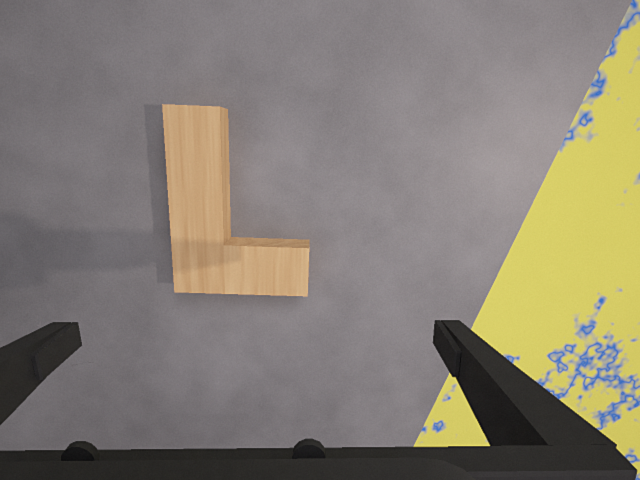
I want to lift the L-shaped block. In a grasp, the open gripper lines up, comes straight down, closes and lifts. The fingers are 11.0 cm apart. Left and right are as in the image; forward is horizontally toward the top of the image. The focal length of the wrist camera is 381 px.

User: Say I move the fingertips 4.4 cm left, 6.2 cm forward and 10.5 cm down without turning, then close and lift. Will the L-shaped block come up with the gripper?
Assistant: Yes.

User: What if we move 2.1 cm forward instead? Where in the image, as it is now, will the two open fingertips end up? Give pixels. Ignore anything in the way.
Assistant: (69, 269) and (438, 267)

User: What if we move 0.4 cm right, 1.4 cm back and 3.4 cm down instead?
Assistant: (145, 322) and (414, 320)

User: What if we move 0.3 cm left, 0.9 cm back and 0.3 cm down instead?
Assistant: (82, 353) and (420, 351)
